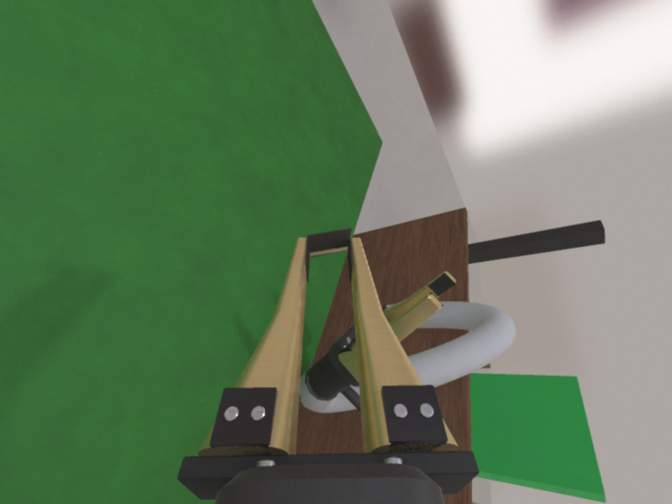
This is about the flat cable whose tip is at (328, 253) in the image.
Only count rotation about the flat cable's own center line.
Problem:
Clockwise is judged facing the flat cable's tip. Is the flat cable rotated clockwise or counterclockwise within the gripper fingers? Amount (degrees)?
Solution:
10° clockwise
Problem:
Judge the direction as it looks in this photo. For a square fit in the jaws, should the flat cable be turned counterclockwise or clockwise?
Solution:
Clockwise
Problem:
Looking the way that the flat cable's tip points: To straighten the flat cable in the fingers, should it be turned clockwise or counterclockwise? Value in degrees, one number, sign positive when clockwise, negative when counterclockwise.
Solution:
+10
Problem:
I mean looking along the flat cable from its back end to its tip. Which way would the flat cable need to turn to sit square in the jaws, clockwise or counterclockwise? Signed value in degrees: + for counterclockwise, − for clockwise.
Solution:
-10
